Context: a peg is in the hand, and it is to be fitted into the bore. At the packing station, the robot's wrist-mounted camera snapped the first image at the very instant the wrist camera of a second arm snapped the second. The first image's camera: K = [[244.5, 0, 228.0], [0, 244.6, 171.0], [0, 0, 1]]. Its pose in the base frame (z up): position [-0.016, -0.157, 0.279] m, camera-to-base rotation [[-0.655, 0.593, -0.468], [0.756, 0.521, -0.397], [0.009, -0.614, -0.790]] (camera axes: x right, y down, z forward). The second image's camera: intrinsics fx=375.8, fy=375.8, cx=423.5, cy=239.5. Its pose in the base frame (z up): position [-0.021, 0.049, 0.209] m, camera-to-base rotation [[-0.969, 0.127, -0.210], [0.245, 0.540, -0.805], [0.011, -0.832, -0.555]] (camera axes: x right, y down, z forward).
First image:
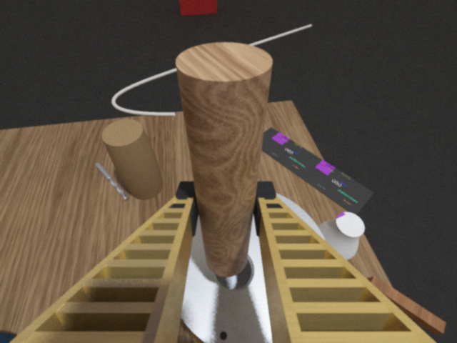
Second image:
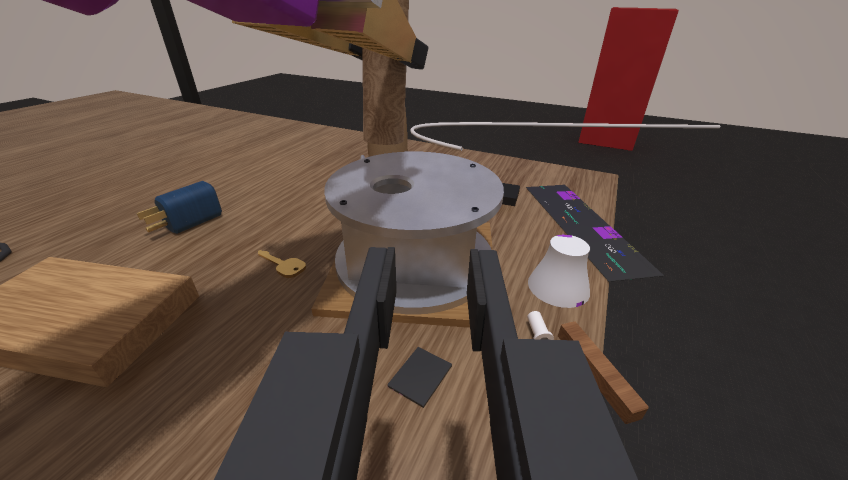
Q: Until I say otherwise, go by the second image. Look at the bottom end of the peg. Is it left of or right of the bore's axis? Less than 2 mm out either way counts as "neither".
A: left
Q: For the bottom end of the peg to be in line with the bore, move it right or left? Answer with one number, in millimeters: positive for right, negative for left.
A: 5
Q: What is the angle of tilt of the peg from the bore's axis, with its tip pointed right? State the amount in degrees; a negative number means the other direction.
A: -3.6
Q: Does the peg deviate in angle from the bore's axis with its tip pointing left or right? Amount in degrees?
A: 3.6° left
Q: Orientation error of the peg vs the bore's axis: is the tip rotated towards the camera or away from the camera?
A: towards
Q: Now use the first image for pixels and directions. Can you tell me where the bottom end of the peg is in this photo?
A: x=226, y=255
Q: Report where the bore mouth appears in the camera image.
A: x=233, y=268
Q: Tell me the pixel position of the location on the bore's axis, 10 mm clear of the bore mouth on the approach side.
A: x=233, y=264
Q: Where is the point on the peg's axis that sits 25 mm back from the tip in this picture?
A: x=226, y=235
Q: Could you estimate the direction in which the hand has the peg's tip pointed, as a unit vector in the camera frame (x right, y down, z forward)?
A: [0.00, 0.70, 0.72]
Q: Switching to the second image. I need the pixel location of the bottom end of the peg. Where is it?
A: x=383, y=139
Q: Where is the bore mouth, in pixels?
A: x=392, y=183
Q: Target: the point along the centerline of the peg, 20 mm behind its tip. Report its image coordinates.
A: x=384, y=107
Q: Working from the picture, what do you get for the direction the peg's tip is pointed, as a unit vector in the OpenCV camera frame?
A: [-0.07, 0.88, 0.47]
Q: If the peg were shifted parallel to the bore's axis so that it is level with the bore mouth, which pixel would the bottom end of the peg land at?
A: x=385, y=182
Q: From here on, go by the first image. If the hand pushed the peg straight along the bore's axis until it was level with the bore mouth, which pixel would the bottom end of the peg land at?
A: x=226, y=270
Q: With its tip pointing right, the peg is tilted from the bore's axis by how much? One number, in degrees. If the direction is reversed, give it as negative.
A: 0.8
